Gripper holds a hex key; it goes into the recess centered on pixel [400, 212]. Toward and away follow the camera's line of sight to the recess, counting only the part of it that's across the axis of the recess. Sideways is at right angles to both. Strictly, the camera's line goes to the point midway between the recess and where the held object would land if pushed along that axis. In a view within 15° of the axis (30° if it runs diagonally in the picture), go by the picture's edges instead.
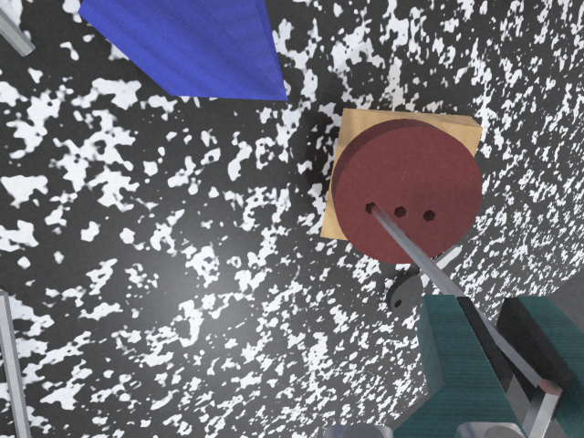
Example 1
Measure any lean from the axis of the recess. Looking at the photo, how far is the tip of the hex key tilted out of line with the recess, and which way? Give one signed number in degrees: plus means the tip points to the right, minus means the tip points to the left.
-9°

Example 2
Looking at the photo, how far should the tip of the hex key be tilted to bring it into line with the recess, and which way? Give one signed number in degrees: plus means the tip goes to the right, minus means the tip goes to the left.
9°

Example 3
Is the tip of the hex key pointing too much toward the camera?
Yes

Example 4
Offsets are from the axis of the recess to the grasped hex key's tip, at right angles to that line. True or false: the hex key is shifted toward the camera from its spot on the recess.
True

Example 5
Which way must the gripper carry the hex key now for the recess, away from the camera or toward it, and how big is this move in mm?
Away from the camera, 7.6 mm.

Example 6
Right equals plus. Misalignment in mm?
-5.6 mm
